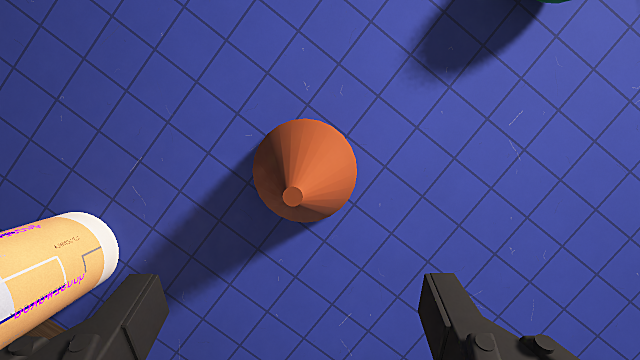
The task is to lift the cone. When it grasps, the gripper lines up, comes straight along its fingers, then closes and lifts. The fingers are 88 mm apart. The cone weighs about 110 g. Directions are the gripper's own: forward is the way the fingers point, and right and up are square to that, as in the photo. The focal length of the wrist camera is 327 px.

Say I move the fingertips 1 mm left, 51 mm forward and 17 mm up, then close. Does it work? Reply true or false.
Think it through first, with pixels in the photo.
Open fingertips: (201, 179) and (393, 178)
Their height above the table: 64 mm
Way in: clear.
The fingers overlap it by 28 mm from their tips.
Width at the pads: 26 mm
Once gripped, the pads press on it about 20° from head-on.
Weight: about 110 g
Center of mass: (302, 176)
The pads can hold that.
Answer: true

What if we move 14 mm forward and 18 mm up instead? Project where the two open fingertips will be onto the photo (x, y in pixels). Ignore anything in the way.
(170, 226) and (417, 225)

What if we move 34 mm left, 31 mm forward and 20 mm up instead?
(101, 197) and (321, 196)

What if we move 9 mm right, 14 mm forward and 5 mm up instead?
(201, 255) and (437, 254)

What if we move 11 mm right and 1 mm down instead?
(196, 295) and (450, 294)

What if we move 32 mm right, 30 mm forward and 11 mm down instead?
(270, 258) and (470, 258)

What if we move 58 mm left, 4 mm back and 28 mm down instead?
(21, 356) and (256, 356)

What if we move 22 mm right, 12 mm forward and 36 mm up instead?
(223, 184) and (494, 183)
